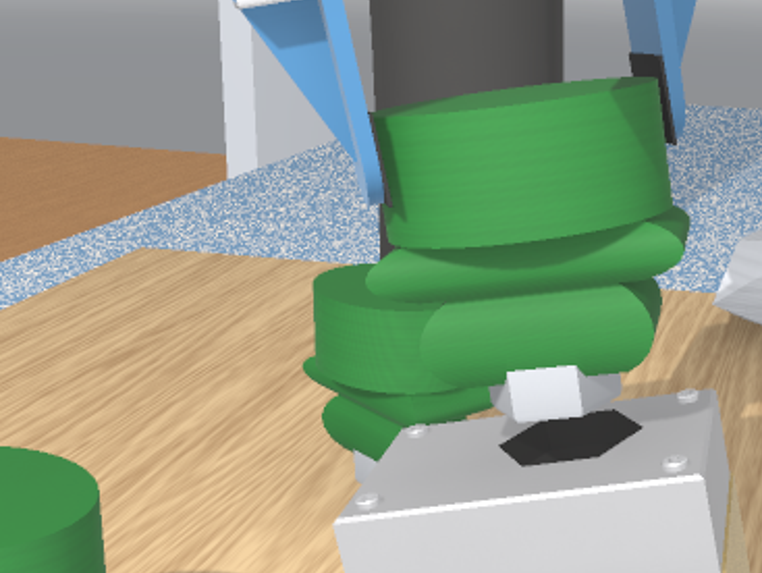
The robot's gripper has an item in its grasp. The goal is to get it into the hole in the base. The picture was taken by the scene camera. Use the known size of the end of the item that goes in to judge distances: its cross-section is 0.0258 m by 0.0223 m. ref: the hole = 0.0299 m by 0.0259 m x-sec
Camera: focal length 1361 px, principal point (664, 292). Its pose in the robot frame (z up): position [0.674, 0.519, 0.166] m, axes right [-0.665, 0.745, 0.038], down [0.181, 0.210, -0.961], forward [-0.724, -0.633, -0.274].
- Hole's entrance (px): (570, 436)
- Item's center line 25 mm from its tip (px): (539, 276)
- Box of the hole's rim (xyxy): [500, 410, 639, 465]
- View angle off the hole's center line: 70°
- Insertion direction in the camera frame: [0.16, 0.95, 0.25]
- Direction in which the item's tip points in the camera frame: [0.12, 0.97, 0.23]
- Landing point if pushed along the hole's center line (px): (566, 448)
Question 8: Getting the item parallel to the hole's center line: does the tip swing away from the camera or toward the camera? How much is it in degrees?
1° away
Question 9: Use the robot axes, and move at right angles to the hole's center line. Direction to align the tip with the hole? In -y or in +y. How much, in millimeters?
3.7 mm -y
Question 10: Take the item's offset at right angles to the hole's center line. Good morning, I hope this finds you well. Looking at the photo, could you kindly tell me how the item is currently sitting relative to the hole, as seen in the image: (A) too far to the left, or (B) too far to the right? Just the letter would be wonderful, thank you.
A
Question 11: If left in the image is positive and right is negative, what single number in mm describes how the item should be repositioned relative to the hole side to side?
-1.2 mm
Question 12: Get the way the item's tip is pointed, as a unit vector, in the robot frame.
[-0.07, 0.15, -0.99]
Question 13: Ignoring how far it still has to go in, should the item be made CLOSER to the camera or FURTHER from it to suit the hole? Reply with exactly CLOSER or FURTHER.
FURTHER
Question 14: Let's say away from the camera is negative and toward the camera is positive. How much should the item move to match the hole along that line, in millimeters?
-5.8 mm
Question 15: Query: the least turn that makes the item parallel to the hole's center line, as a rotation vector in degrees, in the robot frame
[1, 3, 0]
